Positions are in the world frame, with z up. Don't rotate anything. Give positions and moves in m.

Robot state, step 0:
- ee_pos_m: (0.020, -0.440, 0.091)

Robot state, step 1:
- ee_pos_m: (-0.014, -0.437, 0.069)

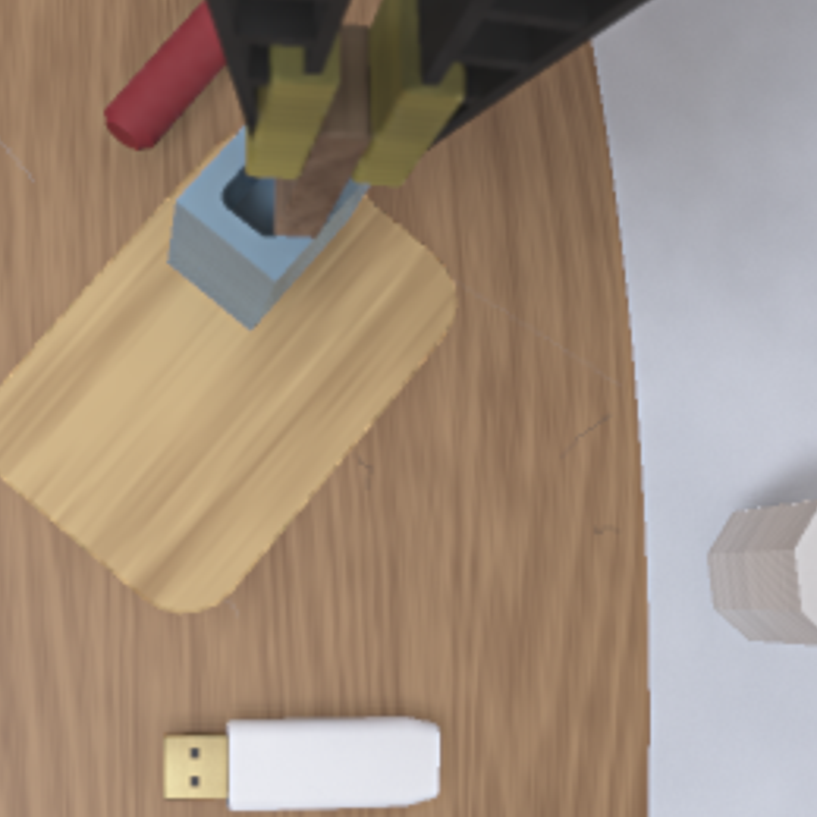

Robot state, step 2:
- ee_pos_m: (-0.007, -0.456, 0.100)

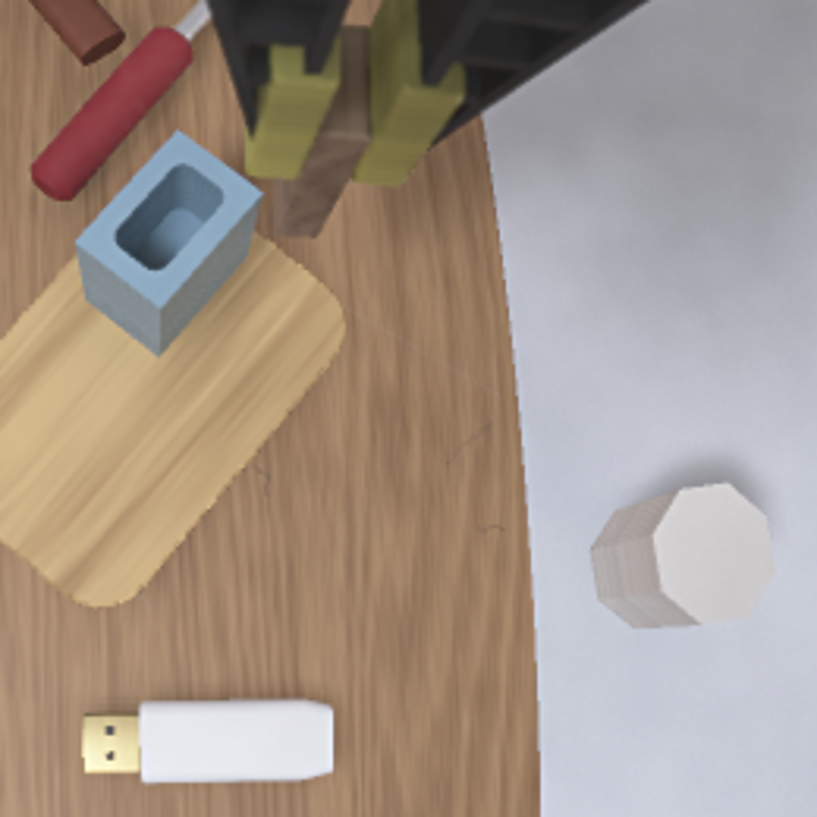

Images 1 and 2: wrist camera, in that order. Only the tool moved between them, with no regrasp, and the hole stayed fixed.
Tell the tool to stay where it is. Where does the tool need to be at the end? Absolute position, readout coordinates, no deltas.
(-0.007, -0.456, 0.100)
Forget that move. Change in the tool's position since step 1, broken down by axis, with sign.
(0.007, -0.019, 0.031)
